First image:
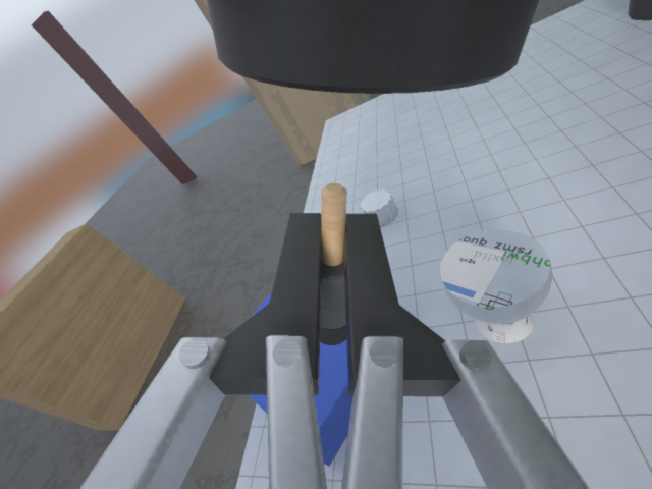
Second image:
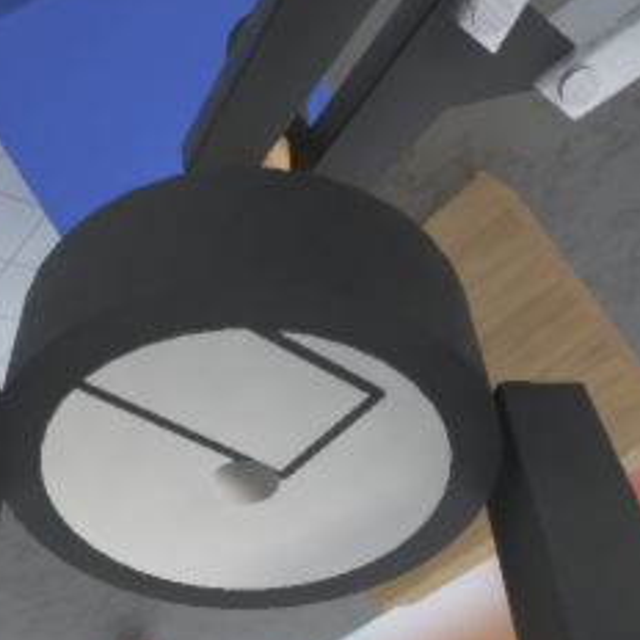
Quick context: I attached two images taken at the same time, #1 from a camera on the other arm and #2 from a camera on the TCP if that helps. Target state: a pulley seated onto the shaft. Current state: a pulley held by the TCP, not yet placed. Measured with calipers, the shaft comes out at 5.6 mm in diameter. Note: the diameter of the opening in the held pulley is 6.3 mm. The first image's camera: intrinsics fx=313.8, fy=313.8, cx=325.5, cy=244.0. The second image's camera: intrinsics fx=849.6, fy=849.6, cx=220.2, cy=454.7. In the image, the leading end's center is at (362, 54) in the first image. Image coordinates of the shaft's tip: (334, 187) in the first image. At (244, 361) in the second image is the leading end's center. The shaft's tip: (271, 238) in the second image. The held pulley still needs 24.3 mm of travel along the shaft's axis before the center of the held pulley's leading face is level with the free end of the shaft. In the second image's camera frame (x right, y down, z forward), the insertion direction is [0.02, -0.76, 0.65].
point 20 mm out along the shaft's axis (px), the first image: (336, 84)
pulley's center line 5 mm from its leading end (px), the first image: (365, 16)
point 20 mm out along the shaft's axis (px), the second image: (275, 350)
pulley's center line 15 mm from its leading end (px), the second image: (244, 476)
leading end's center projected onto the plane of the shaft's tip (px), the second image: (244, 221)
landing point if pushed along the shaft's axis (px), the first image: (353, 187)
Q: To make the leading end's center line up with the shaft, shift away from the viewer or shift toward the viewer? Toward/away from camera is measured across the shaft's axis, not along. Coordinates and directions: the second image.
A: away
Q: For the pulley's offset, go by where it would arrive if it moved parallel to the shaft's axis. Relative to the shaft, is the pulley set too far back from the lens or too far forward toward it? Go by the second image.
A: Too far forward toward the lens, 2.5 mm.
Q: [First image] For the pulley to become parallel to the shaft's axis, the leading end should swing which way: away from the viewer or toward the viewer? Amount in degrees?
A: toward, 0.1°
